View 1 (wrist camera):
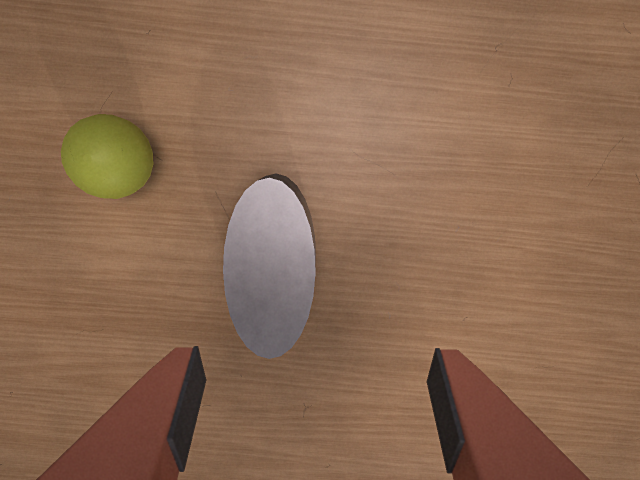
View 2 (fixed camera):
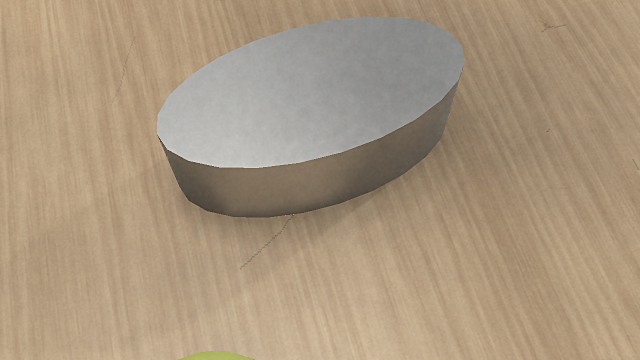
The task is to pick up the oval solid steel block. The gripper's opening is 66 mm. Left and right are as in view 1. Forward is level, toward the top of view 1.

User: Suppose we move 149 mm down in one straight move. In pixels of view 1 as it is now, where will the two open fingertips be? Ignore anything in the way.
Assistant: (264, 246) and (370, 247)

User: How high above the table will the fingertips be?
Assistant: -3 mm

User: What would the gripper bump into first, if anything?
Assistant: The oval solid steel block
